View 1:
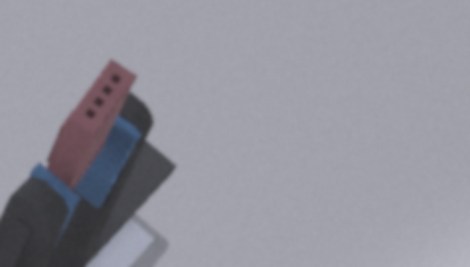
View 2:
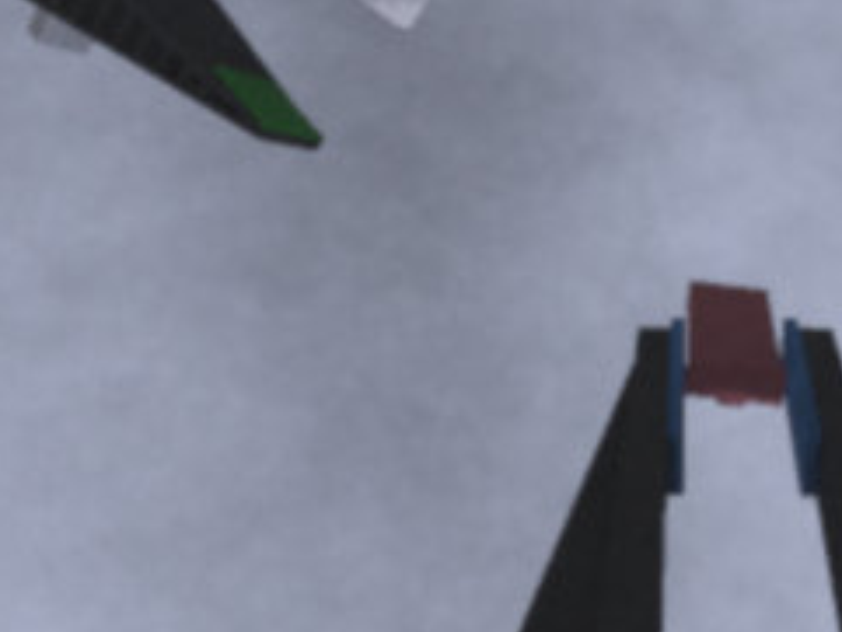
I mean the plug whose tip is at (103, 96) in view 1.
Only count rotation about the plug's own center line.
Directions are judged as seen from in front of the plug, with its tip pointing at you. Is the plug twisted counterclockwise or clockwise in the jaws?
Counterclockwise

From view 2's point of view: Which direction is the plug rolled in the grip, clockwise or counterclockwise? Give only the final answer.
Clockwise
